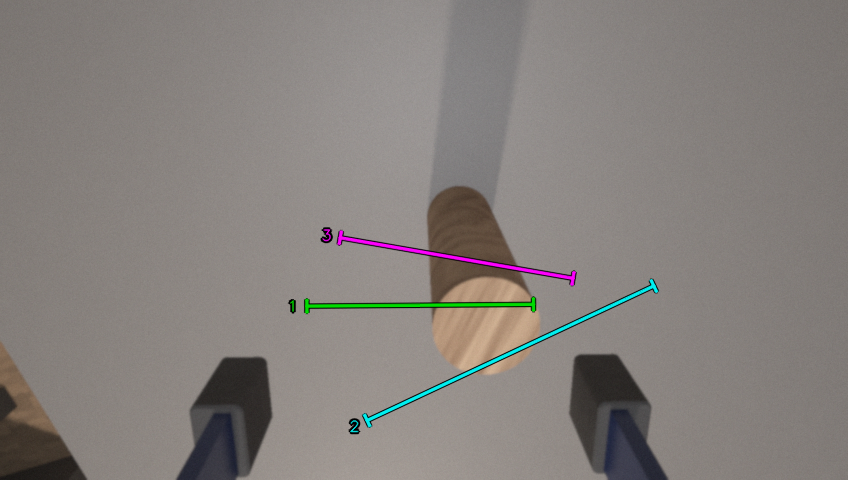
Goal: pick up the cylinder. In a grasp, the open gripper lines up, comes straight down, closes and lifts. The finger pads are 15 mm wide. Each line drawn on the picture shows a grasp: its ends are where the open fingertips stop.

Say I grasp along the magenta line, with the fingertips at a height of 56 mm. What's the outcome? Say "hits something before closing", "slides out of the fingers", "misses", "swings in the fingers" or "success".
success
